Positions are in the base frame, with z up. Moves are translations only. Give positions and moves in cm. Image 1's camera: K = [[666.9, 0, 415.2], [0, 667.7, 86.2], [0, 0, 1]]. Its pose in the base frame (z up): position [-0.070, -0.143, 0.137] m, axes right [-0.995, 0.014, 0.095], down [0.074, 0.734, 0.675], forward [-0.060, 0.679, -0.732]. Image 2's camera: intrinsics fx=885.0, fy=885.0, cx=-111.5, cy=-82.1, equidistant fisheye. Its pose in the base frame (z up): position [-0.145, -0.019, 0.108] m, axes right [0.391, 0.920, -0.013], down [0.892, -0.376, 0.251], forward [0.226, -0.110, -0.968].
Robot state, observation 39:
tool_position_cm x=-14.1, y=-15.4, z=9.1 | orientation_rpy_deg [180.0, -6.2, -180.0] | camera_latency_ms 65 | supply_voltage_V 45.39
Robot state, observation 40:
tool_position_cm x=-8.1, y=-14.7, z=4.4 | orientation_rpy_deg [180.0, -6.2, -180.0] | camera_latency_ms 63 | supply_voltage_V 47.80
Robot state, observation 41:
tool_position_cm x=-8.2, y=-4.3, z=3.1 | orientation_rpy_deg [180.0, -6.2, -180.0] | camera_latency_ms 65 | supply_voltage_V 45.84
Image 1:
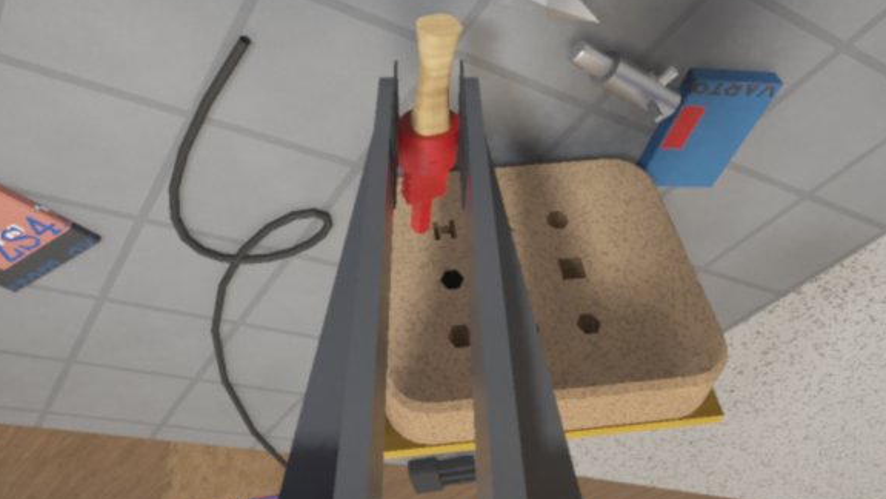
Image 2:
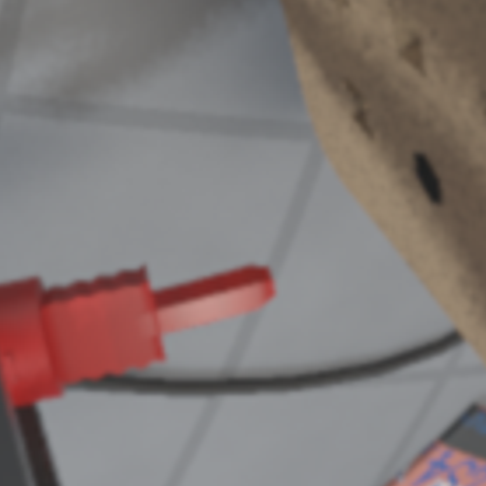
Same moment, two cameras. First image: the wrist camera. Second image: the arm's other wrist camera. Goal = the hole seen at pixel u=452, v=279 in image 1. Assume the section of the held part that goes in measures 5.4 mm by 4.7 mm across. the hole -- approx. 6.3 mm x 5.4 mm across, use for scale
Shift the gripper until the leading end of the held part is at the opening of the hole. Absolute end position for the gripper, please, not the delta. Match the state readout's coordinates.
x=-9.0, y=-2.6, z=3.6
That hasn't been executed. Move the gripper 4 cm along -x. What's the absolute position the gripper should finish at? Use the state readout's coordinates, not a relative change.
x=-12.2, y=-4.3, z=3.1
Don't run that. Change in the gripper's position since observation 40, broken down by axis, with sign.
x=-0.1, y=10.4, z=-1.3
